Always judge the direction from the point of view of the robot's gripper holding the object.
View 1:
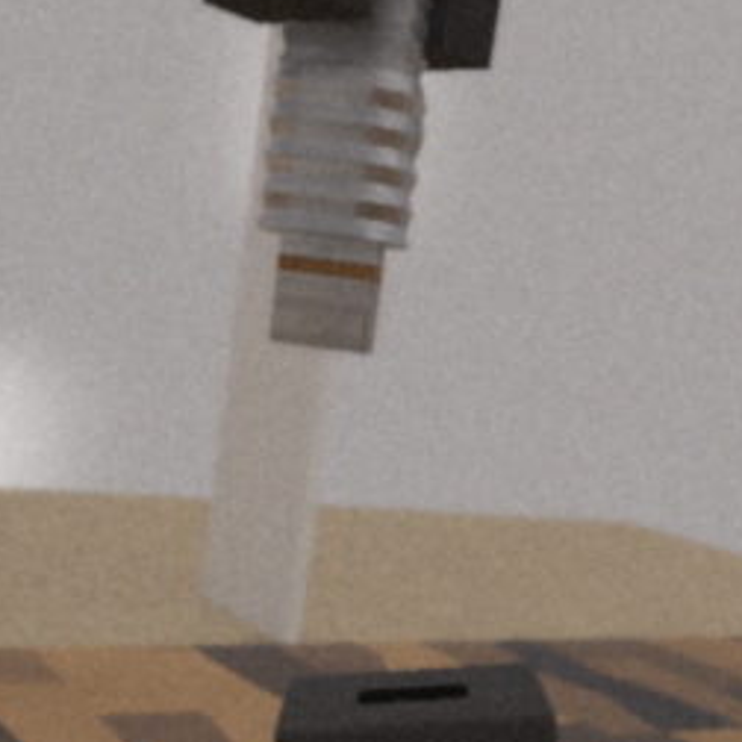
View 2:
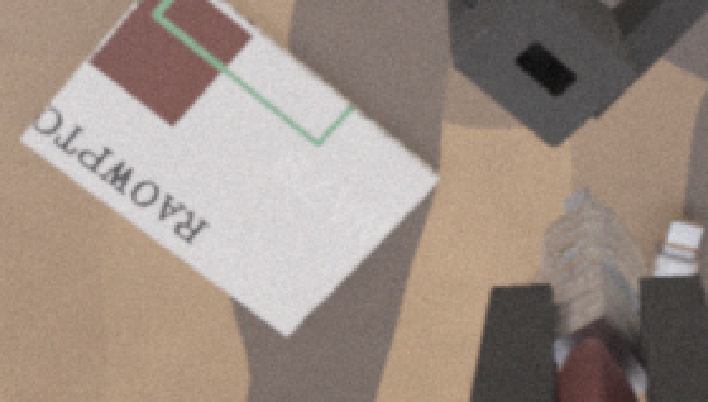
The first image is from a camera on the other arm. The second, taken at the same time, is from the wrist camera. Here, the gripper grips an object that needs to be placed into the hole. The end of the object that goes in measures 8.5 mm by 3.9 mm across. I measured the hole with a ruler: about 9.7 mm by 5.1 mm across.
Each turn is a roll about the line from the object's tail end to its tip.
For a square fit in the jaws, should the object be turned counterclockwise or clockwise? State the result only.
clockwise
